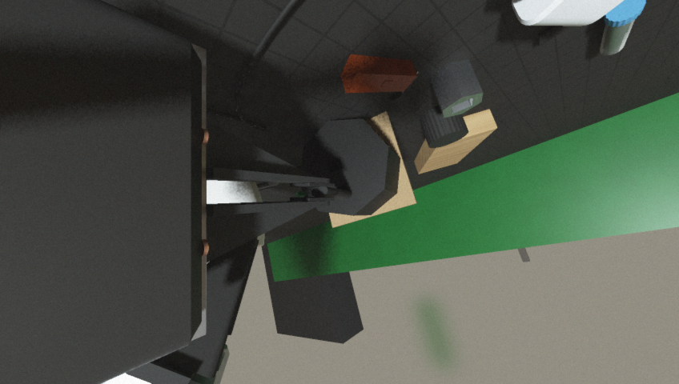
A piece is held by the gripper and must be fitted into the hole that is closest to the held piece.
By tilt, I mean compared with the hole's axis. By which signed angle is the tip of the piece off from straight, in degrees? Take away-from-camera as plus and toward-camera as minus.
+3°
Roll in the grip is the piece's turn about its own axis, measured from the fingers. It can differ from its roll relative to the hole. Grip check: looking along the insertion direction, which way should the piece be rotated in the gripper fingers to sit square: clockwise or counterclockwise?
Clockwise
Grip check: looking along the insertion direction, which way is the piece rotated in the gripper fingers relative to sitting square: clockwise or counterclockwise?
Counterclockwise
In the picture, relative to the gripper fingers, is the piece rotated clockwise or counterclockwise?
It's rotated counterclockwise.
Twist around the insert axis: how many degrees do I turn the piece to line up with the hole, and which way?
7°, counterclockwise
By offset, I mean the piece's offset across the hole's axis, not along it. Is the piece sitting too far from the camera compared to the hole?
No
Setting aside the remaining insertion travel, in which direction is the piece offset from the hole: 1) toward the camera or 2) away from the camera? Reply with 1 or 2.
1
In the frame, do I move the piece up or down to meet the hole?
up
